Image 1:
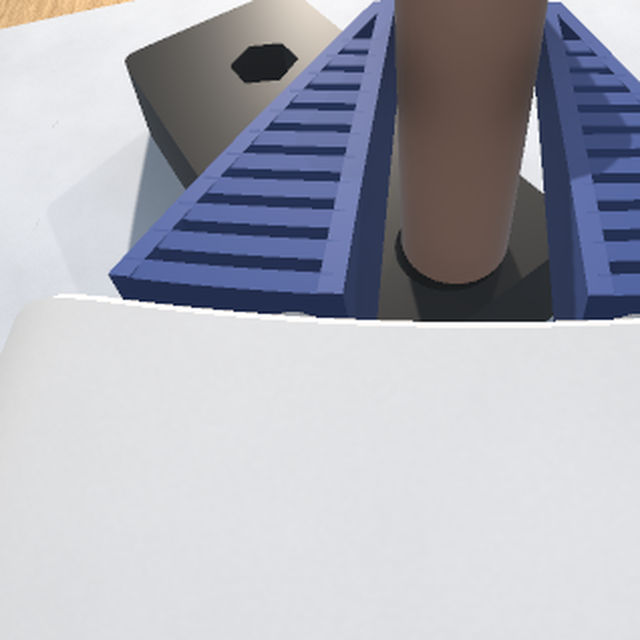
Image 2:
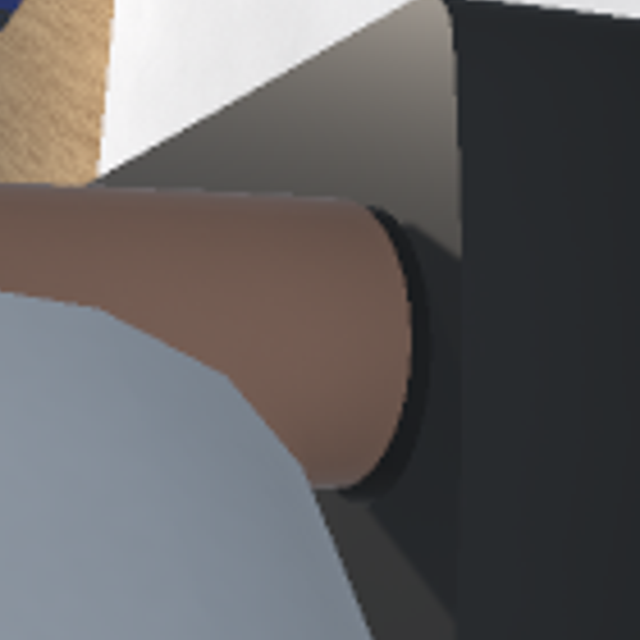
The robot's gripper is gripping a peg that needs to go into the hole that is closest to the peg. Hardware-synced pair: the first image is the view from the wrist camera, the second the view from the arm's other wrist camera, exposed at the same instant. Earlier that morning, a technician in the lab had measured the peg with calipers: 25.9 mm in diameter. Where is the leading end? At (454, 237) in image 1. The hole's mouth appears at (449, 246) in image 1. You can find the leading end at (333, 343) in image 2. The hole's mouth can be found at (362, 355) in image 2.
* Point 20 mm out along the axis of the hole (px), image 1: (448, 192)
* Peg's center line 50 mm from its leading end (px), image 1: (464, 94)
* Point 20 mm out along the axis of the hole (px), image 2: (158, 349)
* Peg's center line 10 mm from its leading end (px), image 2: (236, 341)
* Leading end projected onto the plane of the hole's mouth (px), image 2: (366, 344)
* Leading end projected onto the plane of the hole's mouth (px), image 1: (454, 246)
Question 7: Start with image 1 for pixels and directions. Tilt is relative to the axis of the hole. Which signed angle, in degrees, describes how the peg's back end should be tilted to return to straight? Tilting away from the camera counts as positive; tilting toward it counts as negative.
+5°
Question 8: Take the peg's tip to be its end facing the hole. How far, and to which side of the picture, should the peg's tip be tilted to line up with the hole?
2° to the right
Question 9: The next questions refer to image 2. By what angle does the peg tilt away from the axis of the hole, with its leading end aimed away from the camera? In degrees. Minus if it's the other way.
6
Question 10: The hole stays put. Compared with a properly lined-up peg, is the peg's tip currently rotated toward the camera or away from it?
The tip is rotated 6° away from the camera.
